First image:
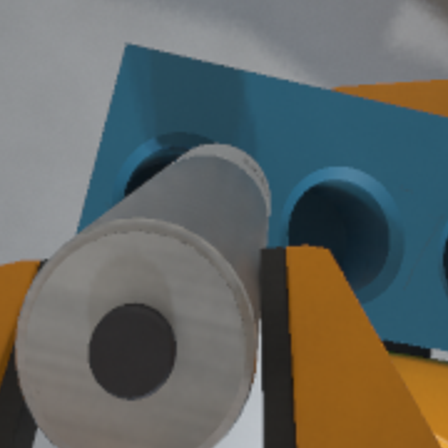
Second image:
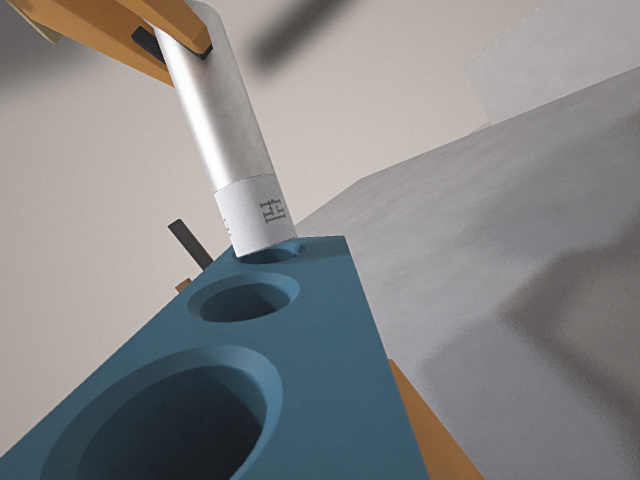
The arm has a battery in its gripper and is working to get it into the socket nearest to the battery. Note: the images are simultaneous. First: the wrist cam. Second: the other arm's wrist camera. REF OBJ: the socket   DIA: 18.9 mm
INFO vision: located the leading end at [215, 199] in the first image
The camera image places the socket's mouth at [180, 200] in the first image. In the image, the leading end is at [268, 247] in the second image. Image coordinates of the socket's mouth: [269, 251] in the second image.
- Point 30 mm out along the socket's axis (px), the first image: [206, 181]
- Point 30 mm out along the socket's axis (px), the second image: [258, 151]
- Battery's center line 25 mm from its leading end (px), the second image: [238, 164]
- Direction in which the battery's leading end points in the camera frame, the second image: [0.33, 0.94, 0.06]
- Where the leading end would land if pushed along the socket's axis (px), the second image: [269, 256]
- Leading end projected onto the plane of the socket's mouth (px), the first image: [212, 201]

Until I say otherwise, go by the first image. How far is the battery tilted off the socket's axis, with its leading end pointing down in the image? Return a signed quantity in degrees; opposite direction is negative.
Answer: -14

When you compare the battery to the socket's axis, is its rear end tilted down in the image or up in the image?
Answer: Down

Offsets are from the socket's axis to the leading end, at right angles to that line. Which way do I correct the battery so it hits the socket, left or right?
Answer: left

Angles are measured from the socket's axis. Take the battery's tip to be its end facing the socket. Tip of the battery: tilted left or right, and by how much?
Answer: Right by 14°

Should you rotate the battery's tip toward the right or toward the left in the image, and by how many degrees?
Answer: Toward the left, 14°

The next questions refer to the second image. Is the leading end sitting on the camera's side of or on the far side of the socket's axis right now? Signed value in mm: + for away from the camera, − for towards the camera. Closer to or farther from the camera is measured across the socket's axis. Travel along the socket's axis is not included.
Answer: -5.6

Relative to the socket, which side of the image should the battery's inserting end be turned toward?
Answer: Left
